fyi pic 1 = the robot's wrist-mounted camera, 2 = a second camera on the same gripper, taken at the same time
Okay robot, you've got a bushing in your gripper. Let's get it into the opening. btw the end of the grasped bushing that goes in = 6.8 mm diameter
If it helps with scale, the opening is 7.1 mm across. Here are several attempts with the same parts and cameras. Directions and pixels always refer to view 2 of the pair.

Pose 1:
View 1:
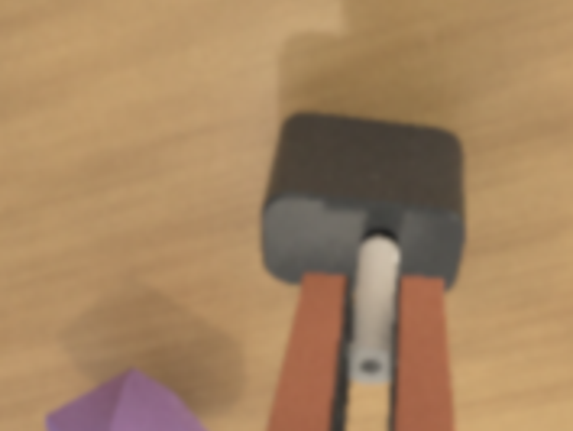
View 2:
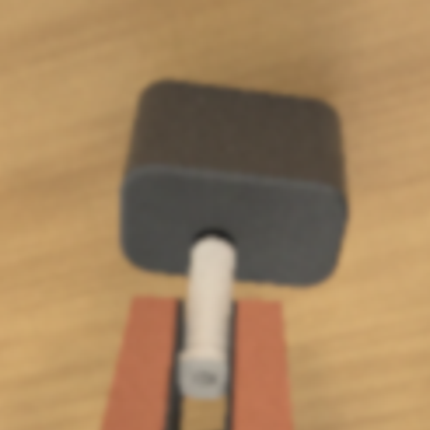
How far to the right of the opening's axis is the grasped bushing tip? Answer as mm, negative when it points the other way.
0

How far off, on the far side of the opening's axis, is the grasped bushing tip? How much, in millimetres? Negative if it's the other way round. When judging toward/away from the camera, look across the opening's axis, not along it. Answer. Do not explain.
0

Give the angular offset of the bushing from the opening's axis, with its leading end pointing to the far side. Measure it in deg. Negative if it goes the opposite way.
0.0
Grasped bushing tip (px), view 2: (213, 255)
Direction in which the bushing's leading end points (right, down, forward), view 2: [-0.03, -0.73, 0.68]

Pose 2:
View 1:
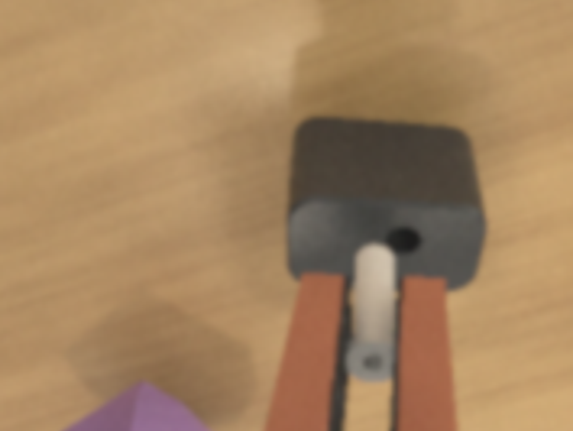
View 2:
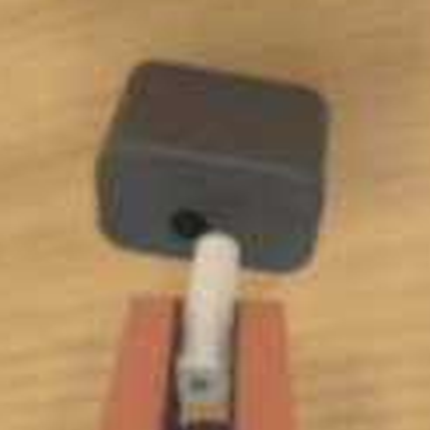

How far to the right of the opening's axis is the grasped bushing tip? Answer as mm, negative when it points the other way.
6

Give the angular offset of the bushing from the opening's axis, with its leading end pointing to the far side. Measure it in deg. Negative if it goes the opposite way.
-5.7
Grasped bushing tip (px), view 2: (218, 249)
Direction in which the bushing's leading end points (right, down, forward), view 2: [0.03, -0.80, 0.60]

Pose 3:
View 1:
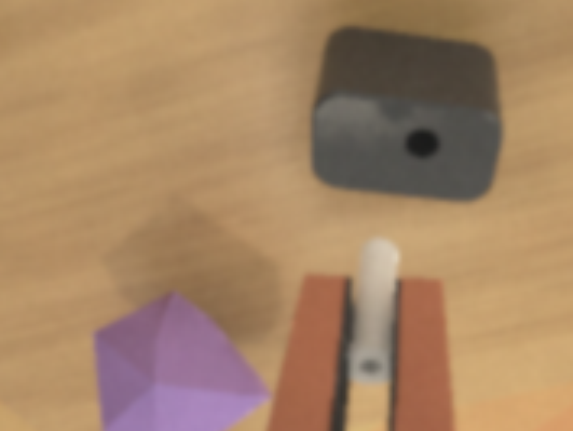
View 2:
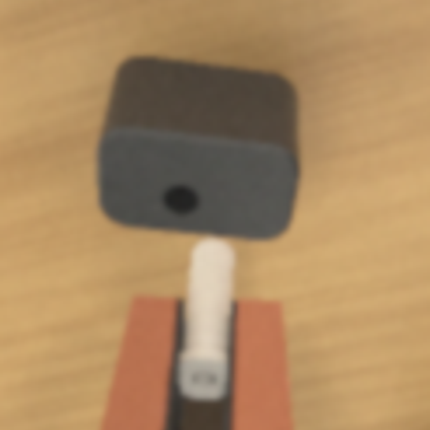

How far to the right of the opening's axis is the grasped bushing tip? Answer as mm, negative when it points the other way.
7

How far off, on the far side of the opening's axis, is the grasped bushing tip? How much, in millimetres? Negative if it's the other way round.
-8

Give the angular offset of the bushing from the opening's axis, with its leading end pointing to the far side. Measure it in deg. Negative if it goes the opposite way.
0.0
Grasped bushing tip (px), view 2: (213, 255)
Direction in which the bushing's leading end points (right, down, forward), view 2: [-0.03, -0.73, 0.68]

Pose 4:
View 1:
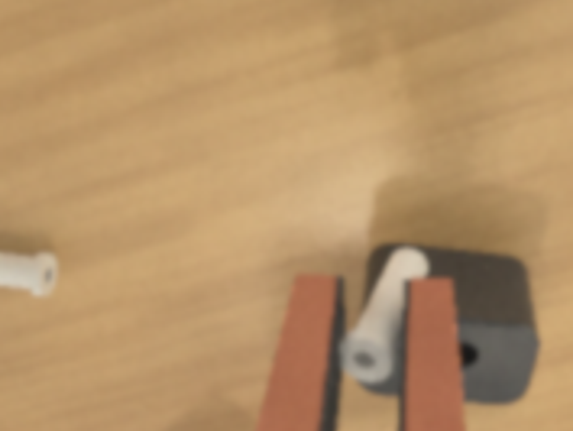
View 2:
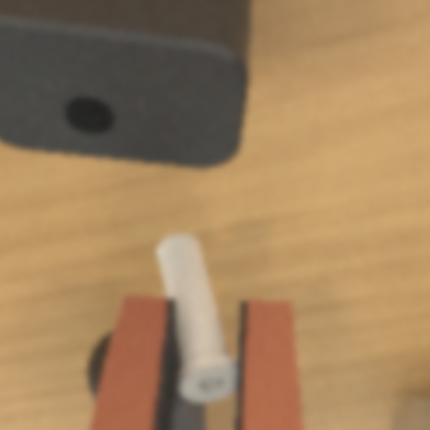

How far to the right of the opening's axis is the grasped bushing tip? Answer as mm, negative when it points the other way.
16

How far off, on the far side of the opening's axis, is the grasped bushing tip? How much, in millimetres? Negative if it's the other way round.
22

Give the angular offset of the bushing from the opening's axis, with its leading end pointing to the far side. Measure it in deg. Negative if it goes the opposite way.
4.7
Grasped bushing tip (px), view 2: (178, 249)
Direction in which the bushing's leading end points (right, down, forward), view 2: [-0.27, -0.79, 0.55]

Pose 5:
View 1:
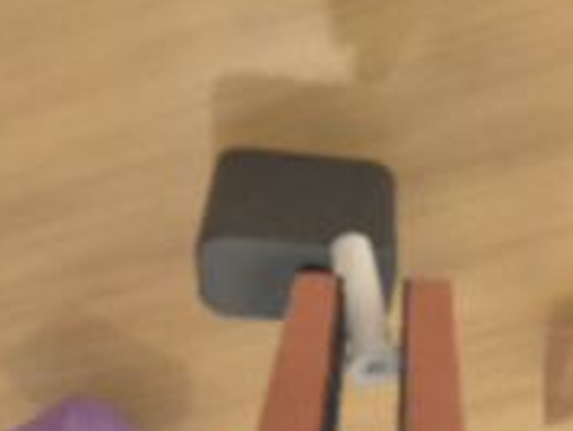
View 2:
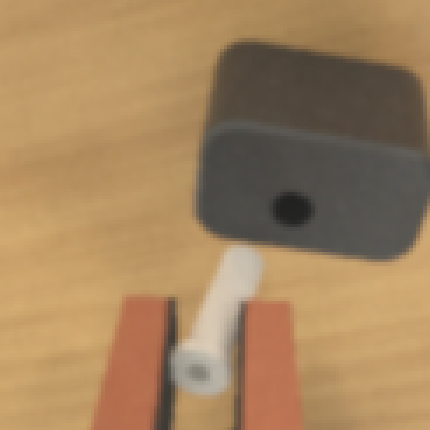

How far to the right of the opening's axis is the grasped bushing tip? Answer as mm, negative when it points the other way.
-7

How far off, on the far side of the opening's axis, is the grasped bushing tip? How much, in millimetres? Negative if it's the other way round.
10

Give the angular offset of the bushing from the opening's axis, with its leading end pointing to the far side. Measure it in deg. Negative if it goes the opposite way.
3.0
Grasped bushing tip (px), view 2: (244, 262)
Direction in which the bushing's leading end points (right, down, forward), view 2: [0.18, -0.66, 0.73]
